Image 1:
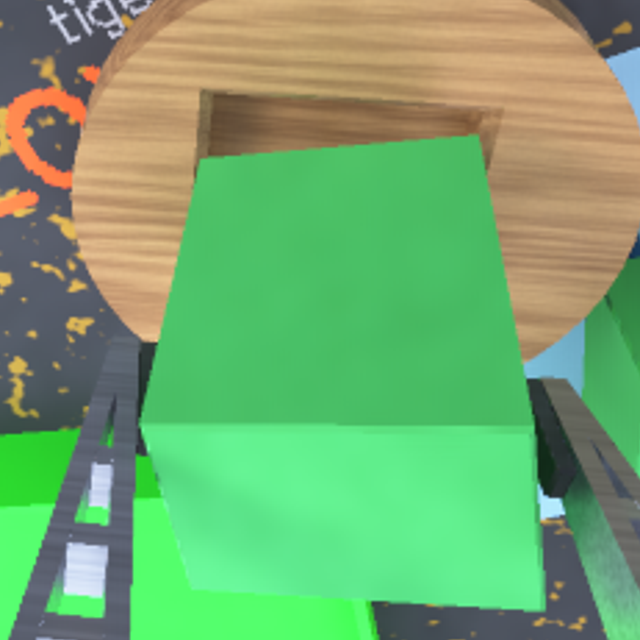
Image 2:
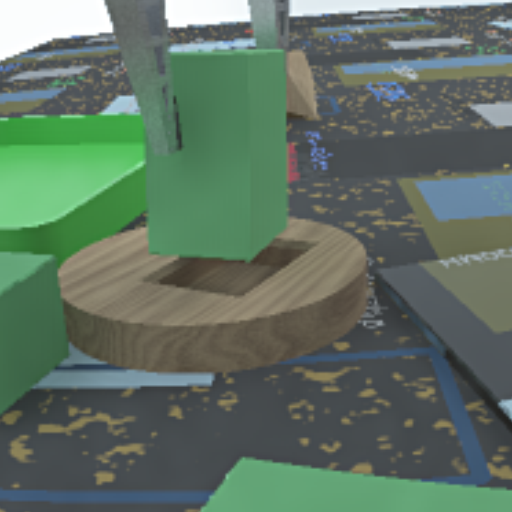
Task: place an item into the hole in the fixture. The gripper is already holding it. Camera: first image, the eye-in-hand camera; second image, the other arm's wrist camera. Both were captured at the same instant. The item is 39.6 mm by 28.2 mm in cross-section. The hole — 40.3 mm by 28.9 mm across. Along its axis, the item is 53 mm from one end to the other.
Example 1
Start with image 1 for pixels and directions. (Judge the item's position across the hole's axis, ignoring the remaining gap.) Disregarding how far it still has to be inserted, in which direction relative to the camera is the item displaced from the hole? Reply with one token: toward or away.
away

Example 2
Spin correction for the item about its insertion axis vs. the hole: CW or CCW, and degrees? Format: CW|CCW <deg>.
CW 15.0

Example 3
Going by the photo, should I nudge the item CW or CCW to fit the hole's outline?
Nudge it 15.0° CW.

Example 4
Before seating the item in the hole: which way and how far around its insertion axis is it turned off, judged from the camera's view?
counterclockwise 15.0°

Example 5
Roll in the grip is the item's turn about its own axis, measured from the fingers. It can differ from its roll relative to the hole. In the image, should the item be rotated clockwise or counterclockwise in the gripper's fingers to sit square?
clockwise

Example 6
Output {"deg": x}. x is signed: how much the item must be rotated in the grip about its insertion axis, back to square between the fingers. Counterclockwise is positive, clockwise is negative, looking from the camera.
{"deg": -18.0}

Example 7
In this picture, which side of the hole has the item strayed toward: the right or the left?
It has strayed toward the right.

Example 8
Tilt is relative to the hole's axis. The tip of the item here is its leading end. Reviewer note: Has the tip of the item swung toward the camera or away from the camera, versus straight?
The tip has swung 1.8° away from the camera.

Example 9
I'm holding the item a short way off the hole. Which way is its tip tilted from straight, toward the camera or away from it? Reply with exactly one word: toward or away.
away

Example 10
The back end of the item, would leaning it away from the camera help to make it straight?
Yes

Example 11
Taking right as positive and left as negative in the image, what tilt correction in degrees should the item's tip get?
-5.8°

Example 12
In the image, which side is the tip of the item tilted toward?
Right
